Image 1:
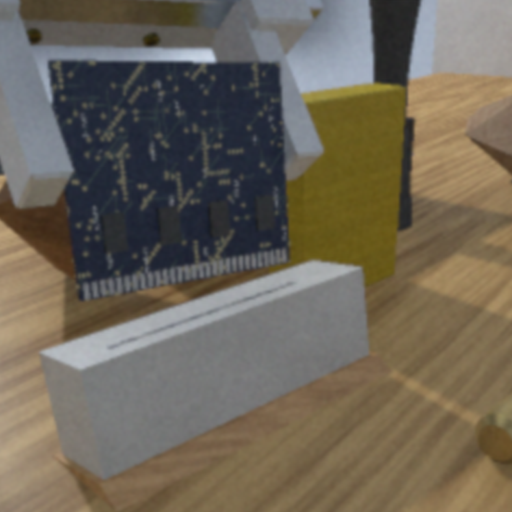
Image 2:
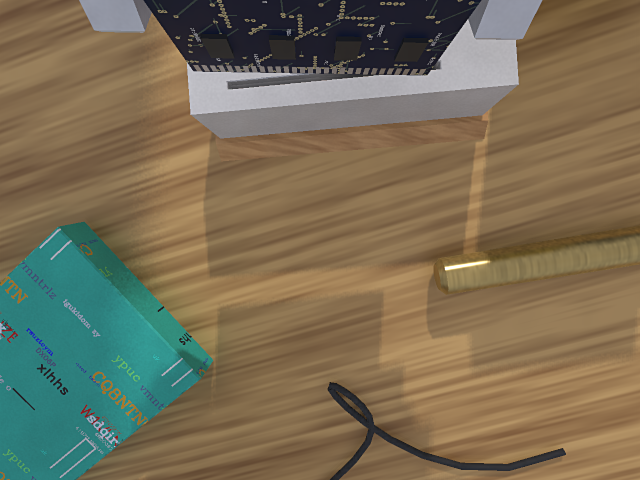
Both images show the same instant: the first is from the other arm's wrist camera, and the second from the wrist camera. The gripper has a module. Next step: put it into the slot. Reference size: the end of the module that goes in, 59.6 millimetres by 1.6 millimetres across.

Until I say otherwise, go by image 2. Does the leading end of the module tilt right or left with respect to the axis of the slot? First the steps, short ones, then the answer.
Leading end at (311, 70)
20 mm back along its center line: (311, 28)
If it were straight, that would be at (303, 29)
The difference has a component of 8.1 px right
At about 4.91 px/mm, that's 8.1 / 4.91 = 1.6 mm
Its back end leans asin(1.6 / 20) = 5° that way, so its leading end points left
So: Left
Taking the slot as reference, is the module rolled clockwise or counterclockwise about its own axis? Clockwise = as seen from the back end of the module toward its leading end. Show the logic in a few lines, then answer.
Across its leading end, its midline runs from (197, 68) to (423, 72)
Matched to the slot, that would run from (197, 77) to (423, 63)
So it's rolled about 5° clockwise
So: Clockwise
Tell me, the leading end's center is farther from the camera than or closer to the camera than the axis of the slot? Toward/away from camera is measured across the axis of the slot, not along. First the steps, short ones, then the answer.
Image 2: leading end at (311, 70), slot at (332, 75)
Image 1: leading end at (193, 279), slot at (210, 311)
Let g be the gap along the axis, d the offset away from image 2's camera, and s the offset to the right in image 2
s ≈ -5.4 mm
In image 2 it looks 1.5 mm out along the axis: 0.38 g + 0.92 d + 0.06 s = 1.5
In image 1 it looks 8.4 mm out along the axis: 0.96 g + 0.22 d + 0.17 s = 8.4
Solving: g = 10.2 mm, d = -2.2 mm
So: Closer
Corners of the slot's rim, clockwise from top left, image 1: (108, 346), (291, 282), (296, 283), (112, 347)
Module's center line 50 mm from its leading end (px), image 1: (175, 66)
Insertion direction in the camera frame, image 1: [0.11, 0.94, 0.32]
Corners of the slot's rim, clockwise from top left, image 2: (228, 81), (438, 61), (439, 69), (229, 89)
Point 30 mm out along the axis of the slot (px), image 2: (328, 14)
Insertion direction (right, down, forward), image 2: [0.06, -0.01, 1.00]
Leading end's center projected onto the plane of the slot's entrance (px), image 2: (314, 86)
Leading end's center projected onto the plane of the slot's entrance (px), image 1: (200, 319)
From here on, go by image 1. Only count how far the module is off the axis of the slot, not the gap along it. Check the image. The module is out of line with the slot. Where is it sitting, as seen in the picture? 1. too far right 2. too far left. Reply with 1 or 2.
2
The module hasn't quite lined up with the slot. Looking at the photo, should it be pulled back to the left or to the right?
It should be pulled back to the right.
